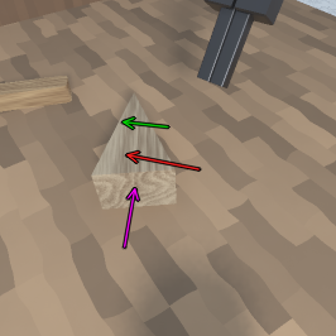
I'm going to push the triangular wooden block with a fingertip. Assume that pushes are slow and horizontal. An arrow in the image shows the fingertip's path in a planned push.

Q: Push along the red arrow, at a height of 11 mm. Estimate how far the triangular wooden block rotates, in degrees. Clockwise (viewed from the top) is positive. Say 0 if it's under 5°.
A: -31
